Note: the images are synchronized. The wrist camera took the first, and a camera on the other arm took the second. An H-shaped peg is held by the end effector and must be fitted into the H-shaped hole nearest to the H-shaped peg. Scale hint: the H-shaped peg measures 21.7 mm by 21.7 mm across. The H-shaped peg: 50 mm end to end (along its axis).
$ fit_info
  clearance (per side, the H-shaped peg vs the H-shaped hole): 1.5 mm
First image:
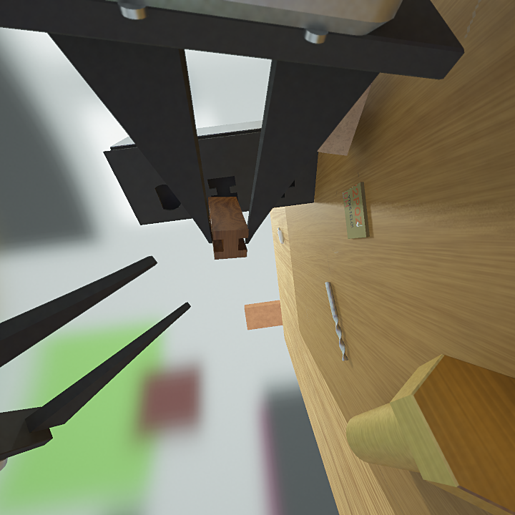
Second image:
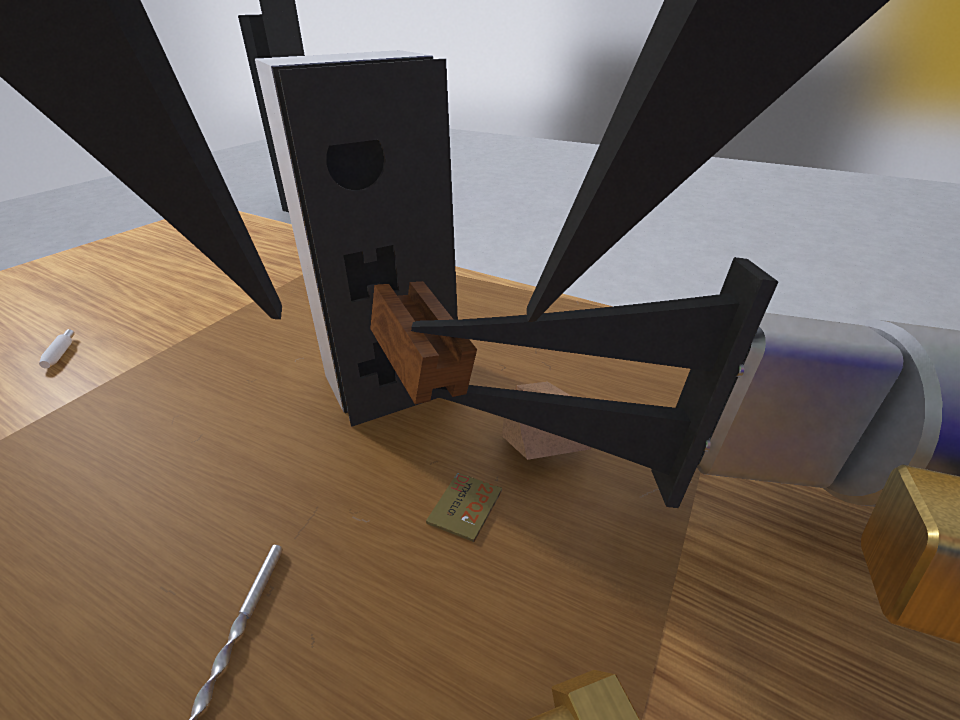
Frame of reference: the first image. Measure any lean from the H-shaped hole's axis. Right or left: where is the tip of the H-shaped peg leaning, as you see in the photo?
left
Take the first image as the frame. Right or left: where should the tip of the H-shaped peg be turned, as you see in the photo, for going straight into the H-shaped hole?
right
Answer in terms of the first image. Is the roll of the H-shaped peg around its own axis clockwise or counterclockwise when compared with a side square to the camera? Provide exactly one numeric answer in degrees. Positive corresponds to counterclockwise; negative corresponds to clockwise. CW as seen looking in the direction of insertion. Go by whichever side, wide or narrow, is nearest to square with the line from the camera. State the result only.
-11
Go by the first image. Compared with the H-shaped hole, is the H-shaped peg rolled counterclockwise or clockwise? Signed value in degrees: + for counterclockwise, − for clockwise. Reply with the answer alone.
-10
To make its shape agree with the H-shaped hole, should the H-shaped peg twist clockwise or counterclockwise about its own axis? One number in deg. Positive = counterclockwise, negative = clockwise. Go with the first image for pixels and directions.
10
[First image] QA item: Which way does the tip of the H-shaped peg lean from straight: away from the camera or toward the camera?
The tip leans 2° away from the camera.
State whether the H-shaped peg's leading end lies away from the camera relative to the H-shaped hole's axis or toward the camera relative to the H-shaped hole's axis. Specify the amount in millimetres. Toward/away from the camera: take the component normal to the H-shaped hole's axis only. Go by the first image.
1.1 mm away
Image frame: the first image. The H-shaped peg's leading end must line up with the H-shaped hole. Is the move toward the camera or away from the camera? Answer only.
Toward
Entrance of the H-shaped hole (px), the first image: (223, 190)
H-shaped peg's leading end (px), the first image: (222, 209)
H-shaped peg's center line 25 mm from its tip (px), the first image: (226, 225)
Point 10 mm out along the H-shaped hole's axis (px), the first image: (223, 195)
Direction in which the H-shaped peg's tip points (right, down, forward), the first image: [-0.22, -0.61, 0.76]
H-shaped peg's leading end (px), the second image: (396, 305)
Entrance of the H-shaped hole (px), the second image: (372, 273)
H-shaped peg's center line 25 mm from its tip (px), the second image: (419, 338)
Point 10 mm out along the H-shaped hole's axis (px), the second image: (379, 281)
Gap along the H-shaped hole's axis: 35.8 mm
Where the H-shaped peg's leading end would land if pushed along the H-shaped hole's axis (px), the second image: (370, 274)
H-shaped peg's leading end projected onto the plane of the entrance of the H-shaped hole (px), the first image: (223, 192)
